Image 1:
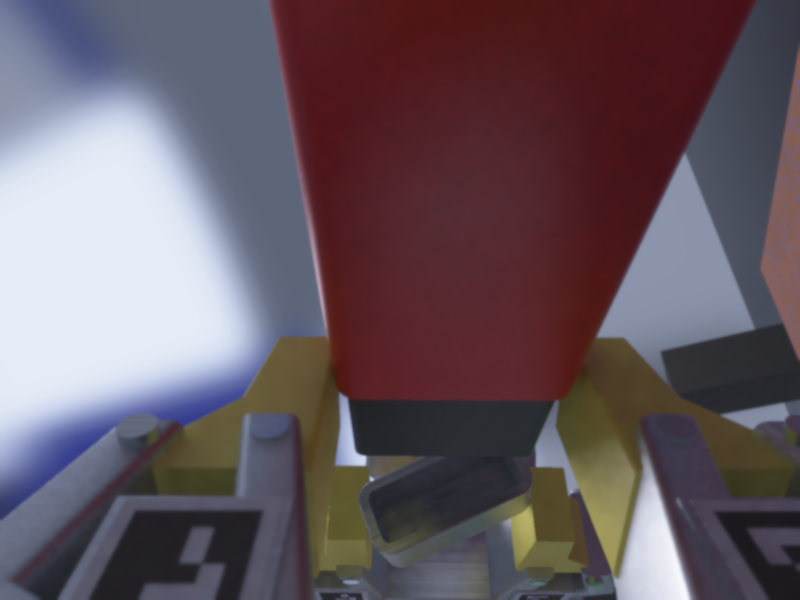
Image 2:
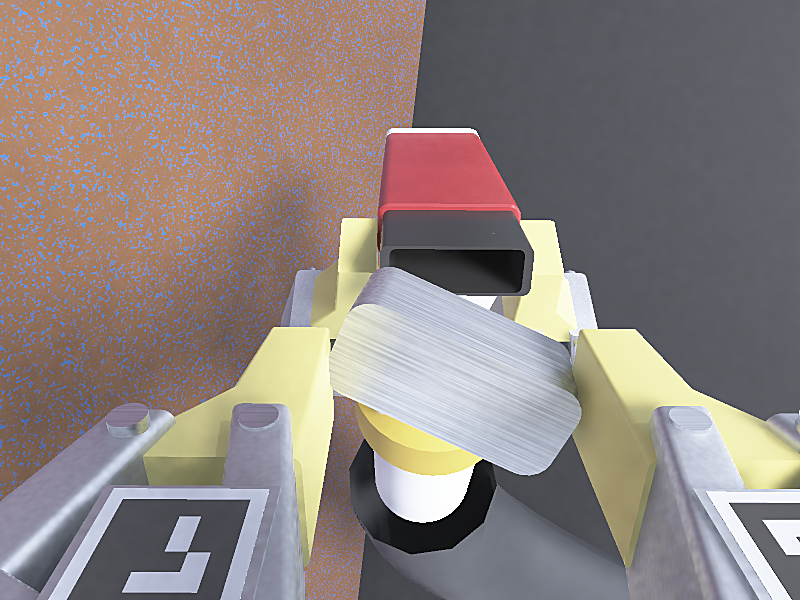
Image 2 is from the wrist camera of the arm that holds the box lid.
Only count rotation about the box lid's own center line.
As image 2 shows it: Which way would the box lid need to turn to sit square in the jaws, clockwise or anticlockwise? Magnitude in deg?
23 degrees anticlockwise
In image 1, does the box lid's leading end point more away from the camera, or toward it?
Toward
